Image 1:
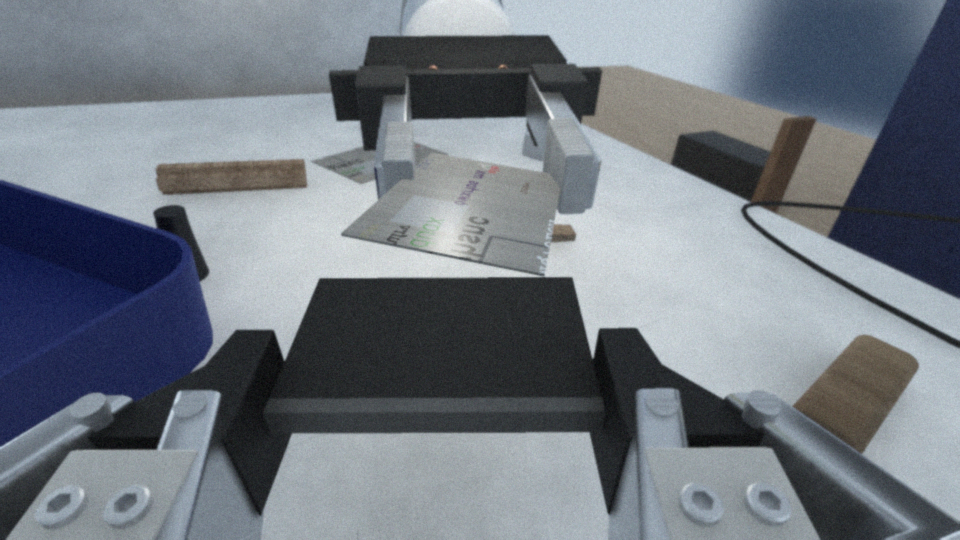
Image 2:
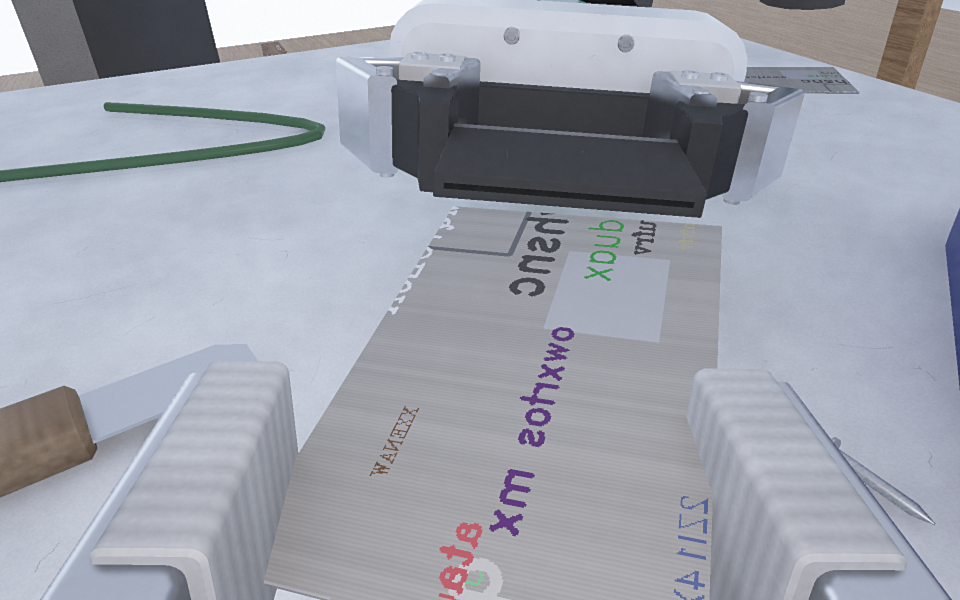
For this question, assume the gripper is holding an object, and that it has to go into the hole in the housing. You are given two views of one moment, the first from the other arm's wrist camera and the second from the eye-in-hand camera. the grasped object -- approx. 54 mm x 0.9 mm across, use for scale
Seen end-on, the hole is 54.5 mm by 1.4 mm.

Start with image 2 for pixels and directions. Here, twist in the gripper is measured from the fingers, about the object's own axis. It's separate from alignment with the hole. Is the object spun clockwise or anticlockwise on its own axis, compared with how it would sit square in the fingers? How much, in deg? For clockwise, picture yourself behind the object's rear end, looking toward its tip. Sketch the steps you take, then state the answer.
Across its tip, its midline runs from (459, 207) to (714, 226)
Square in the fingers, that would run from (459, 194) to (711, 240)
So it's rolled about 7° anticlockwise
So: 7° anticlockwise
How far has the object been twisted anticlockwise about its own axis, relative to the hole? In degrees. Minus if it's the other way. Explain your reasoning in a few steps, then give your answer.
Across its tip, its midline runs from (459, 207) to (714, 226)
Matched to the hole, that would run from (459, 196) to (711, 239)
So it's rolled about 6° anticlockwise
So: 6
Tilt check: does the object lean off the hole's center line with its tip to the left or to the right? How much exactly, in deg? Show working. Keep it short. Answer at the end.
Tip at (580, 216)
50 mm back along its center line: (521, 392)
If it were straight, that would be at (596, 359)
The difference has a component of 78.8 px to the left
At about 7.08 px/mm, that's 78.8 / 7.08 = 11.1 mm
Its rear end leans asin(11.1 / 50) = 13° that way, so its tip points to the right
So: 13° right
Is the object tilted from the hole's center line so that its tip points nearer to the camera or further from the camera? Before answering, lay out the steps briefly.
Tip at (580, 216)
50 mm back along its center line: (521, 392)
If it were straight, that would be at (596, 359)
The difference has a component of 33.6 px further from the camera
At about 5.73 px/mm, that's 33.6 / 5.73 = 5.9 mm
Its rear end leans asin(5.9 / 50) = 7° that way, so its tip points nearer to the camera
So: nearer
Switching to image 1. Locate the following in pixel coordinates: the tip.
(440, 254)
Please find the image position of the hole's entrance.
(446, 286)
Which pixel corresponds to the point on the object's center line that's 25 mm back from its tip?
(462, 219)
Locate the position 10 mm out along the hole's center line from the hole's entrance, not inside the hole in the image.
(448, 261)
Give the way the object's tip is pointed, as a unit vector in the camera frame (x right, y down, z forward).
[-0.19, 0.45, -0.87]
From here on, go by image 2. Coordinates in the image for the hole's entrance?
(567, 195)
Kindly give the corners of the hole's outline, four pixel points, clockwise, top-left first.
(447, 182), (690, 201), (689, 207), (447, 188)
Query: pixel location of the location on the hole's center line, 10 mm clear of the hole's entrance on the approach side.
(568, 213)
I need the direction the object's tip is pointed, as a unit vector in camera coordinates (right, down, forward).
[0.28, -0.60, 0.75]
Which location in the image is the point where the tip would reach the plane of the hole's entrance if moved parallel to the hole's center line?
(577, 194)
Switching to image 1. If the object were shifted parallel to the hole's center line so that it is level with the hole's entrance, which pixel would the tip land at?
(436, 285)
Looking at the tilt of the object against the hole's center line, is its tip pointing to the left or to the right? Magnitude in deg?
12° left
